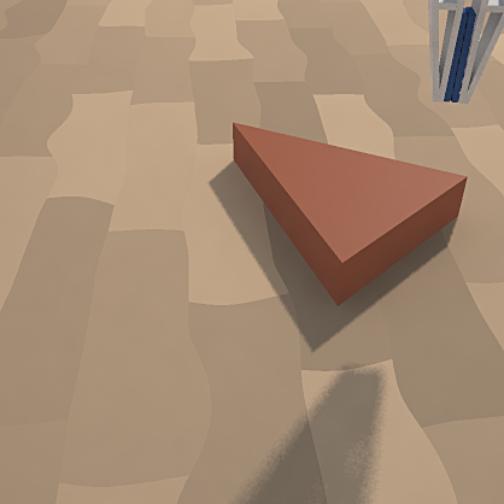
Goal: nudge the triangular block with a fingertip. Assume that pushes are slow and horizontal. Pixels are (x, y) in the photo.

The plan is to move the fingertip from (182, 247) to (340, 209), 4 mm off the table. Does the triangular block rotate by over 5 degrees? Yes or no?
No
